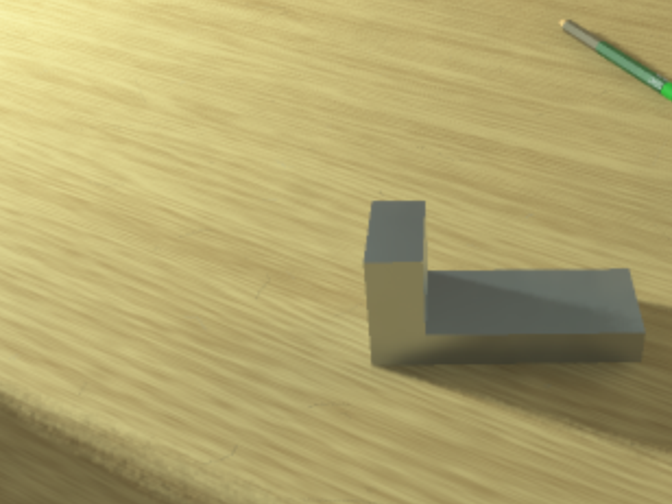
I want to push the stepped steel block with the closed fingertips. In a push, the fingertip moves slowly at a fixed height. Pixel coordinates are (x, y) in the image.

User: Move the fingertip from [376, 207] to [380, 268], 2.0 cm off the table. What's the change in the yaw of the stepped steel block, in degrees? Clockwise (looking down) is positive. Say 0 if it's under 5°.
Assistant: -29
